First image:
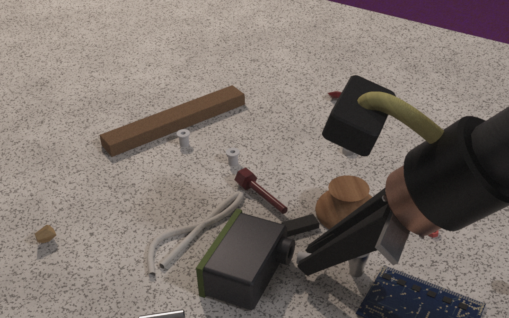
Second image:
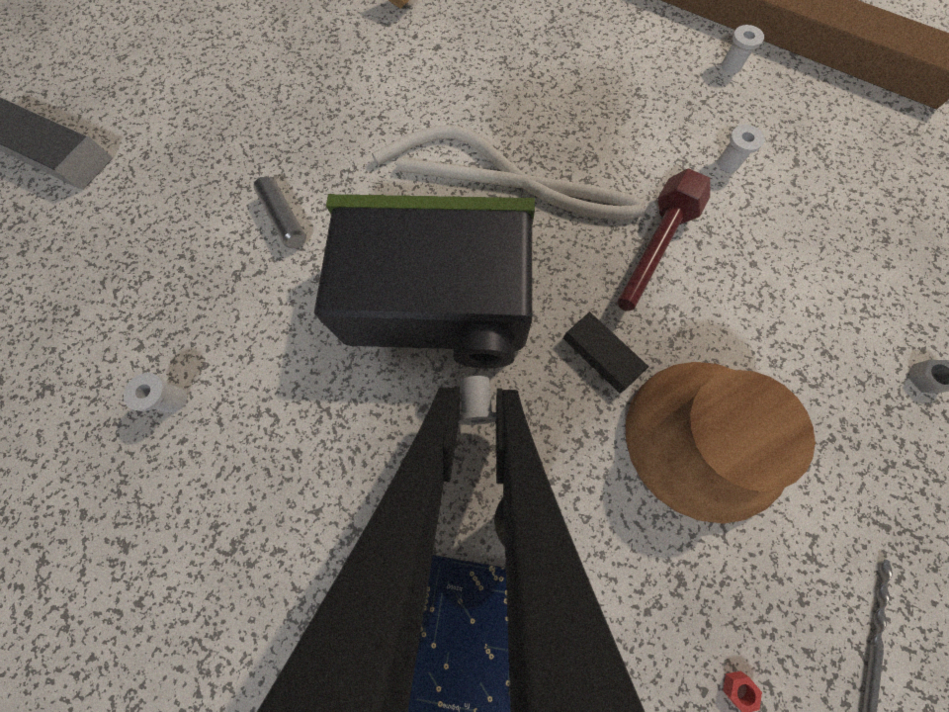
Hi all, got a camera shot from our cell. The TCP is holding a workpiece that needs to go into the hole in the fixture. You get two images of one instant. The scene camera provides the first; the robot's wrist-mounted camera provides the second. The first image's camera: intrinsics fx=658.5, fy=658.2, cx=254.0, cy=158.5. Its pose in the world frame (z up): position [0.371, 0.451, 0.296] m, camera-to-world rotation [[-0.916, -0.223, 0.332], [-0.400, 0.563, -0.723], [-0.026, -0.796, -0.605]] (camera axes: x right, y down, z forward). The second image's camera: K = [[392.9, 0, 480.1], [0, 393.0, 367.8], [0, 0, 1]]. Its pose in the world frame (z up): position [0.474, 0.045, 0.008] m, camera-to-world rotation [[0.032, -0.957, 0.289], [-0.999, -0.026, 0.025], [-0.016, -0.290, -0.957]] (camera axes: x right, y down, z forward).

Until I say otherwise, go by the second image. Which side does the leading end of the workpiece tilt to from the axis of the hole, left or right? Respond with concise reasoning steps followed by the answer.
Leading end at (474, 380)
10 mm back along its center line: (476, 405)
If it were straight, that would be at (473, 405)
The difference has a component of 2.9 px right
At about 2.59 px/mm, that's 2.9 / 2.59 = 1.1 mm
Its tail end leans asin(1.1 / 10) = 6° that way, so its leading end points left
=> left
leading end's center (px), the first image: (298, 257)
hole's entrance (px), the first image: (290, 252)
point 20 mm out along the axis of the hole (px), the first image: (311, 258)
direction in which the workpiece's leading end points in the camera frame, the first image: [-0.95, -0.14, 0.27]
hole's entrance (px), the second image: (483, 359)
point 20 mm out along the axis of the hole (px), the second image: (481, 409)
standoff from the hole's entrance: 8.6 mm
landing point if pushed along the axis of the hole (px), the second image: (475, 359)
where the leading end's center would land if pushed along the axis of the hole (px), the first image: (289, 255)
